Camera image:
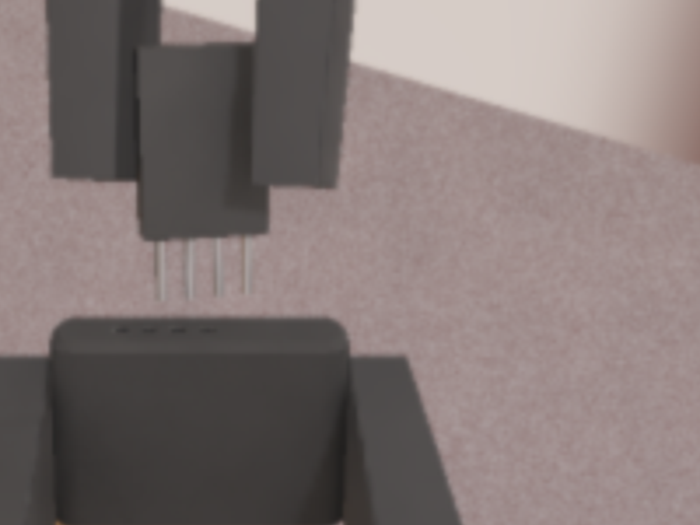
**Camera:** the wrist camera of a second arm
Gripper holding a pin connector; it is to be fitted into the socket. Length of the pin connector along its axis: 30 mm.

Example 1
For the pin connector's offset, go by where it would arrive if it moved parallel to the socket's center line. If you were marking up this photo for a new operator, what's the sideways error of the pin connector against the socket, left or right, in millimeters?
Right, 4.9 mm

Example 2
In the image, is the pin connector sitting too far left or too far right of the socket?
Right

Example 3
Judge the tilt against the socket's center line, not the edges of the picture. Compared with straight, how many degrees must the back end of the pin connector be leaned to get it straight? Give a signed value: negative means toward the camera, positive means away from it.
-5°
